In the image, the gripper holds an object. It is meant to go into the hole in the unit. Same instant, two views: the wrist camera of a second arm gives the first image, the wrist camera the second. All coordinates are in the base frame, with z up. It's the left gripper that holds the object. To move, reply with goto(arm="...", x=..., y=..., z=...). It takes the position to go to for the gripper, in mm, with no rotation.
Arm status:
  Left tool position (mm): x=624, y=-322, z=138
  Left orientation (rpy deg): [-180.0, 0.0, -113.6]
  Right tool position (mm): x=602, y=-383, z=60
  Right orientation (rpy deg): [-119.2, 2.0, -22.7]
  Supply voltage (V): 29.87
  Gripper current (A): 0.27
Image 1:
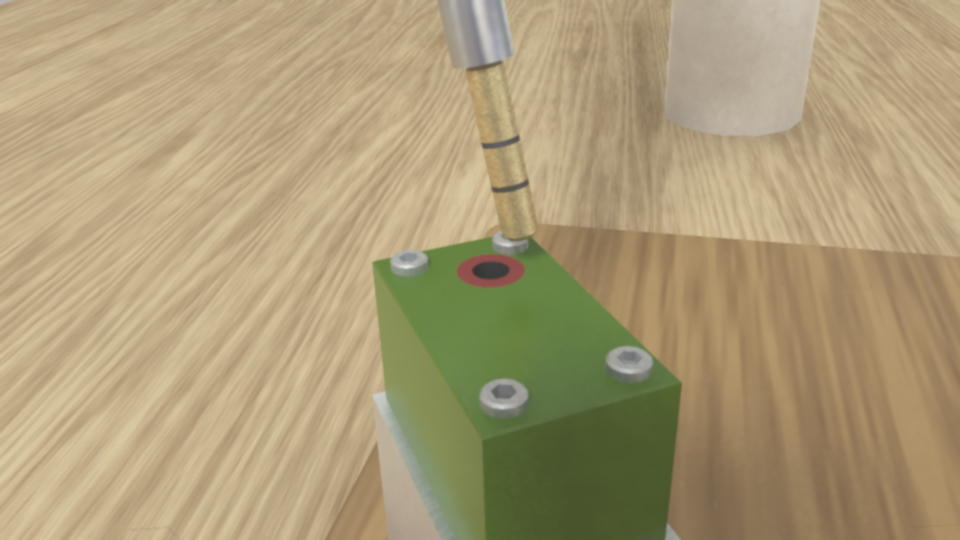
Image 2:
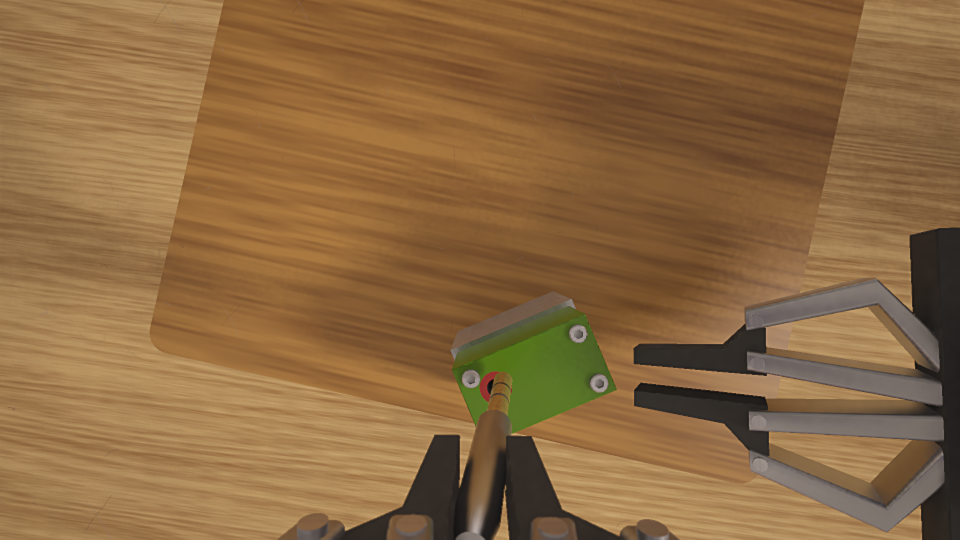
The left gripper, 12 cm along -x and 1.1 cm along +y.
goto(arm="left", x=504, y=-311, z=138)
